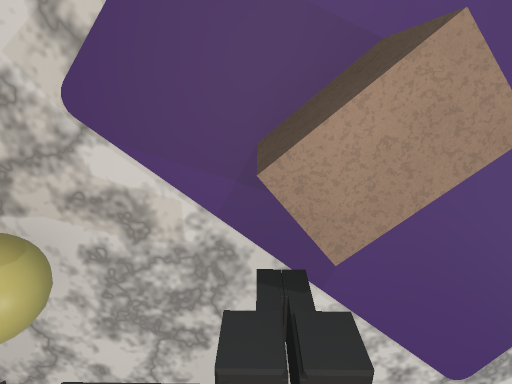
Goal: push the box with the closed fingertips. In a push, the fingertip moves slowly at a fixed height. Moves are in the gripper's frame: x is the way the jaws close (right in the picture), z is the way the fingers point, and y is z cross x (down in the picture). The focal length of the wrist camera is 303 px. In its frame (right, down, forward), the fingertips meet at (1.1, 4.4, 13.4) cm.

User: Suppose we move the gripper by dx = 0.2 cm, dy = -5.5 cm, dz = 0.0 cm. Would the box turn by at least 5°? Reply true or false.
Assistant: true

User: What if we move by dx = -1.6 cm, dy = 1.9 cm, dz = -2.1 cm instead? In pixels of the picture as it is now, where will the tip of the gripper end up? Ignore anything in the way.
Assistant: (242, 363)

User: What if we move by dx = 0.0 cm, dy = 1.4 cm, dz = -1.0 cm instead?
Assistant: (280, 332)

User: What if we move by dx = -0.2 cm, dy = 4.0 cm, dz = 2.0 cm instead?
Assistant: (271, 328)

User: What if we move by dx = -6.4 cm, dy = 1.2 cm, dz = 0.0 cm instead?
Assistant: (138, 311)

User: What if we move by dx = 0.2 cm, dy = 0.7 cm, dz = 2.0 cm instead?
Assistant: (281, 277)

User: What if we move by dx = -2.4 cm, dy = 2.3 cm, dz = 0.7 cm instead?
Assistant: (228, 320)
